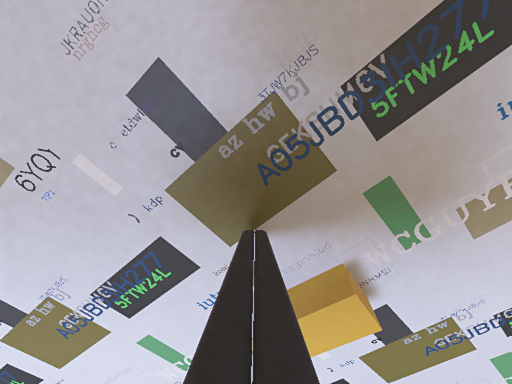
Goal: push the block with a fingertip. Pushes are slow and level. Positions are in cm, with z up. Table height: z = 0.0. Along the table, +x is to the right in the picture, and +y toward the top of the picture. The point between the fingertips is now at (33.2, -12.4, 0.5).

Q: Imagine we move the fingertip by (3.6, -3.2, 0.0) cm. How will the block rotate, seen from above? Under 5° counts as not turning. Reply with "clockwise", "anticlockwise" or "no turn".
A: clockwise
